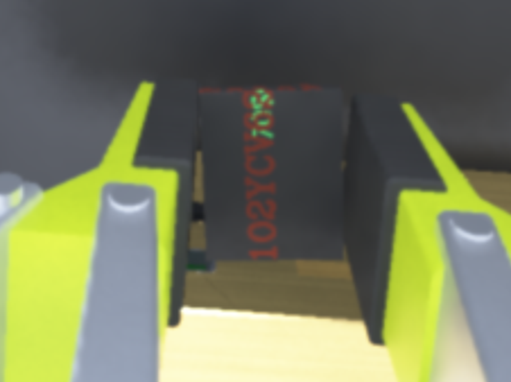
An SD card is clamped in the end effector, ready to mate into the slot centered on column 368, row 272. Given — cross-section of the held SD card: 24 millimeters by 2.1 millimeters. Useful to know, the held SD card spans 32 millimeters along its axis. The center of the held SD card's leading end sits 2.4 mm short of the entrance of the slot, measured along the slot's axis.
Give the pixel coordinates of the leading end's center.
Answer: [274, 256]

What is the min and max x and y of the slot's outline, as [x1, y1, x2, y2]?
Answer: [295, 259, 443, 285]

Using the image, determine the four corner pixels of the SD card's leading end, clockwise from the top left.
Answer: [206, 253], [341, 251], [343, 260], [206, 262]

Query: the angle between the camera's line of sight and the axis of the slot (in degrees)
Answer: 53 deg

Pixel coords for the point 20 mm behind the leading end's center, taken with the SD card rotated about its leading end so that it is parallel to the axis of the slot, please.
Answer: [284, 151]

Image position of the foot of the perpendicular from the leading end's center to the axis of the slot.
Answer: [369, 260]

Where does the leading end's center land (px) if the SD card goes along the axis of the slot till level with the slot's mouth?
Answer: [273, 269]

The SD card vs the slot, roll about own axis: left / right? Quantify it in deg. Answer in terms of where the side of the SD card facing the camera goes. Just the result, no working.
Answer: left, 1 deg

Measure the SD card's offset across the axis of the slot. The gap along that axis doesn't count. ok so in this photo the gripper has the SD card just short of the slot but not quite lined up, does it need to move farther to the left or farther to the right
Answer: farther to the right

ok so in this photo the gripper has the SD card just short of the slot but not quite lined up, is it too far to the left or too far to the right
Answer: too far to the left

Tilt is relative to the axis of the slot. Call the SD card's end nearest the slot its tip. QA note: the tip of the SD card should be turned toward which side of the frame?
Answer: Left

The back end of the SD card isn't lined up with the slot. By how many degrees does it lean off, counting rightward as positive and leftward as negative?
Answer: -6°

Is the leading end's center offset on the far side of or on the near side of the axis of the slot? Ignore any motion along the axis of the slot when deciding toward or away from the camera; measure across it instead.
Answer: near side

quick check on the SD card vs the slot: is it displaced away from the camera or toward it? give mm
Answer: toward the camera, 4.7 mm

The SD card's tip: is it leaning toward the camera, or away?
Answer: away

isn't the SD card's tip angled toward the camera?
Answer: no

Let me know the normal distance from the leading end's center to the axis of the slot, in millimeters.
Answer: 17.2 mm
